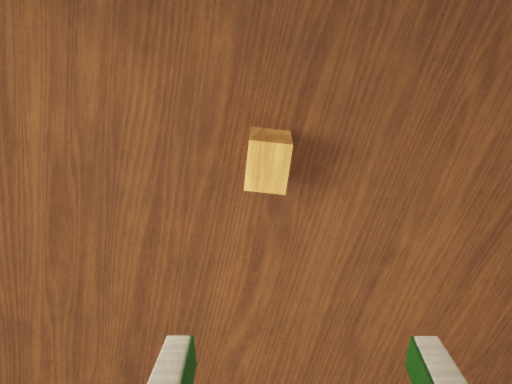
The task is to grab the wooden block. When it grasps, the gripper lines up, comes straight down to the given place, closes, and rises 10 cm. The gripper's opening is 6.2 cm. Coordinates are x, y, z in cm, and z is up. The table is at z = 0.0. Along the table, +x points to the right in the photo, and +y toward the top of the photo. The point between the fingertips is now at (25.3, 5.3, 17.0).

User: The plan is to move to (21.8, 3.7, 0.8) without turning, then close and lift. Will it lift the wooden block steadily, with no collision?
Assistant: No.

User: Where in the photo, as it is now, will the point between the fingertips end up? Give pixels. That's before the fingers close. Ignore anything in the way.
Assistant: (228, 179)

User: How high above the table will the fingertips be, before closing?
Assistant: 0.8 cm
